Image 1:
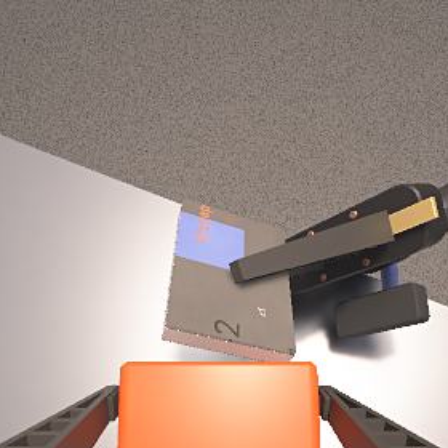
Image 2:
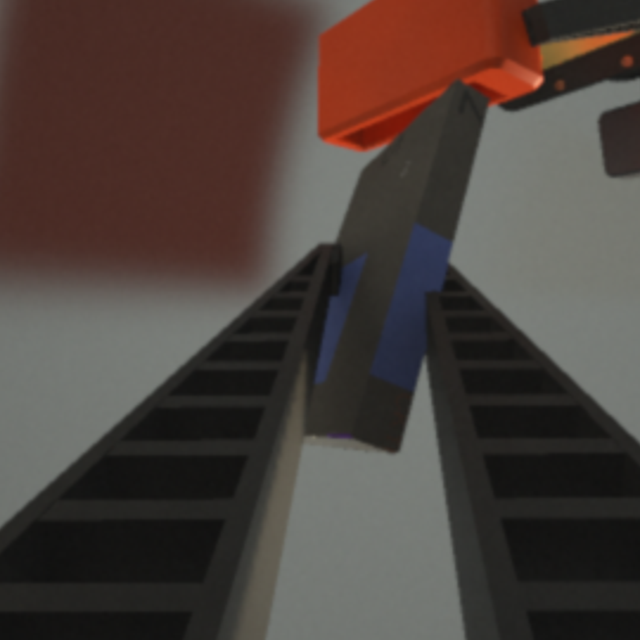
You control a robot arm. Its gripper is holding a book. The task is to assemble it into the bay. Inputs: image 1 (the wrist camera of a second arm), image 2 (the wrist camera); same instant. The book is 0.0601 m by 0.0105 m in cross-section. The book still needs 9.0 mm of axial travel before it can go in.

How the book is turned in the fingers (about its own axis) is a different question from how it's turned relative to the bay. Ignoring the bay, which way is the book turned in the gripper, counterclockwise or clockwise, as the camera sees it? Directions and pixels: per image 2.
It's turned clockwise in the gripper.
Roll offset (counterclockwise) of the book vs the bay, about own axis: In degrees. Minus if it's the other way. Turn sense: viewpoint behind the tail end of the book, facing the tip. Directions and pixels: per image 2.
17
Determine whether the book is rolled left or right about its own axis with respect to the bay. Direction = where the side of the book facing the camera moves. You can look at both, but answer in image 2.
Left
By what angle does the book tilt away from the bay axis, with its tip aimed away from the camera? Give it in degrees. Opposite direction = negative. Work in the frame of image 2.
19
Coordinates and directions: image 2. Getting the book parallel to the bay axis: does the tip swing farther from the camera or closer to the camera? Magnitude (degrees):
Closer, 19 deg
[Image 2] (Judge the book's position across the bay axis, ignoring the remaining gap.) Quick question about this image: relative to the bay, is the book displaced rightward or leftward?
It's displaced rightward.
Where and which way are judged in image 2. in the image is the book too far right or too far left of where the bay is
too far right
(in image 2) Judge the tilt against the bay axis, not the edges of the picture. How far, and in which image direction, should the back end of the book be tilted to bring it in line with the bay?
15° to the right
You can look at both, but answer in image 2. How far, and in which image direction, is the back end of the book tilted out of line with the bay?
15° to the left
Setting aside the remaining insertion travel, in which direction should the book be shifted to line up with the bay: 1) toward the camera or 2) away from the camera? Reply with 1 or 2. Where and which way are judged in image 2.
2
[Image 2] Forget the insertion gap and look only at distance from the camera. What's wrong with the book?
Too close to the camera.
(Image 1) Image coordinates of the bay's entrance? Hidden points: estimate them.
[210, 365]
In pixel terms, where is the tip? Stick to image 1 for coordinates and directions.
[230, 348]
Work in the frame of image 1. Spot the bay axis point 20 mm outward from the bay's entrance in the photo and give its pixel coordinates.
[210, 320]
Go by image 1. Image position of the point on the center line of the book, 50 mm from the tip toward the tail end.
[231, 270]
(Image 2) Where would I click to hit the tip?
[417, 137]
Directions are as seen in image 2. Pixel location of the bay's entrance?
[409, 121]
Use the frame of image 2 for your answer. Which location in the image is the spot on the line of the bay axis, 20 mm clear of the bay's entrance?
[410, 181]
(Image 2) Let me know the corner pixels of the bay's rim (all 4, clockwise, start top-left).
[333, 141], [473, 83], [503, 96], [362, 149]
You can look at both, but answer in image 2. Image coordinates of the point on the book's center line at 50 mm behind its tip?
[369, 285]
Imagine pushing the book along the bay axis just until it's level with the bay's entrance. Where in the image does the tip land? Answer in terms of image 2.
[416, 109]
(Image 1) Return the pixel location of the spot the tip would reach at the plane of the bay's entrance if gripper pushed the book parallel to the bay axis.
[230, 368]
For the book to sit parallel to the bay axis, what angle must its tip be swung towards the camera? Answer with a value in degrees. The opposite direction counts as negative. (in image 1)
-24
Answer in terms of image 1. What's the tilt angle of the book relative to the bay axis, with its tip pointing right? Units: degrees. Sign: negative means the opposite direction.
-1
